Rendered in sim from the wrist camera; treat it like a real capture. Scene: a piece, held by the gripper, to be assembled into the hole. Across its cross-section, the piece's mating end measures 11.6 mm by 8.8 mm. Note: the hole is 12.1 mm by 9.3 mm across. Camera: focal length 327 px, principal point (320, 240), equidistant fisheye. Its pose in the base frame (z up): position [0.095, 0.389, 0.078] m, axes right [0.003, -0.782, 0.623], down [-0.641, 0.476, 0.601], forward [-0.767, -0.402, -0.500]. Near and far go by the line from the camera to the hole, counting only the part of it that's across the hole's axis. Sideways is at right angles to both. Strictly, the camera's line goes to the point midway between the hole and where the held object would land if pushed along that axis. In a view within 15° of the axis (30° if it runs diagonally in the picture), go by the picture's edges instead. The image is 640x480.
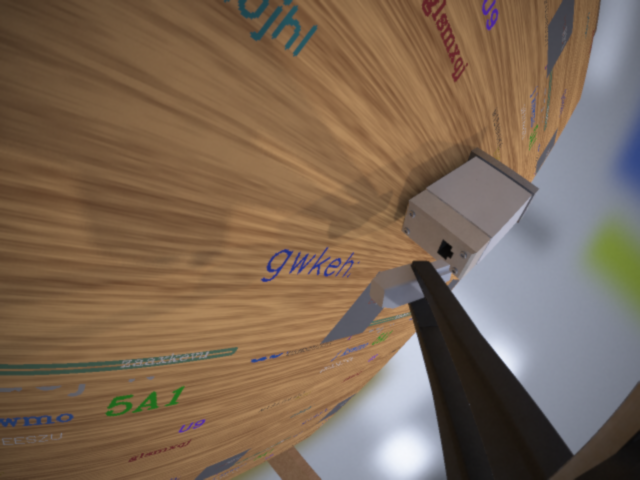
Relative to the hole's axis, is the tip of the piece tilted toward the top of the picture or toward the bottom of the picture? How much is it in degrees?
17 degrees down
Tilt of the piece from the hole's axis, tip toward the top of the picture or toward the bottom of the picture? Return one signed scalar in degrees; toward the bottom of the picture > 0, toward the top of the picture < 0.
17
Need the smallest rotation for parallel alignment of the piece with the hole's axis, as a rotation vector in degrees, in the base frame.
[15, 0, 10]
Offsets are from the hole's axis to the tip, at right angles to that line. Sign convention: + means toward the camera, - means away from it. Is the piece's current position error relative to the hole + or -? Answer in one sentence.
The error is +.
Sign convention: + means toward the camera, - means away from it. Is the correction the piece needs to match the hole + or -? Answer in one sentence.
The correction is -.
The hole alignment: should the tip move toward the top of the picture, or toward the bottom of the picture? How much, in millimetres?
9 mm up
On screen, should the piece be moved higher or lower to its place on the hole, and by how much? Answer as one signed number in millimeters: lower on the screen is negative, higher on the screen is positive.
+9 mm
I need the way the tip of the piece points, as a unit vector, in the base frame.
[-0.19, -0.95, 0.25]
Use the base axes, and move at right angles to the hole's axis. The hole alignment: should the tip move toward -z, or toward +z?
-z
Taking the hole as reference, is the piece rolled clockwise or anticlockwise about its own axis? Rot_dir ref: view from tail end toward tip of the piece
anticlockwise
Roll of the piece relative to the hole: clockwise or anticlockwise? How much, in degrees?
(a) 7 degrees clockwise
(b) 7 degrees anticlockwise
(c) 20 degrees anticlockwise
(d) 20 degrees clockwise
c
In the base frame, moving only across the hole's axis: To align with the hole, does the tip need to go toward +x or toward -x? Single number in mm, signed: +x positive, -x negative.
0
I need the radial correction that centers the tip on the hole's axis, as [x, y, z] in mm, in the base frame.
[0.1, 0.0, -8.8]
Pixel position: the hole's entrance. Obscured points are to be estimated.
(444, 249)
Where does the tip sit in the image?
(443, 271)
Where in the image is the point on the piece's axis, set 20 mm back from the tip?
(416, 280)
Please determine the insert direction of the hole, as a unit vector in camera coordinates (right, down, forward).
[0.78, -0.46, 0.42]
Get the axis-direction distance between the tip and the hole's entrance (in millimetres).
12
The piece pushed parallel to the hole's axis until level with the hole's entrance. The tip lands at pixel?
(456, 259)
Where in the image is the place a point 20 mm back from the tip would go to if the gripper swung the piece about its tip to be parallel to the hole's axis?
(420, 292)
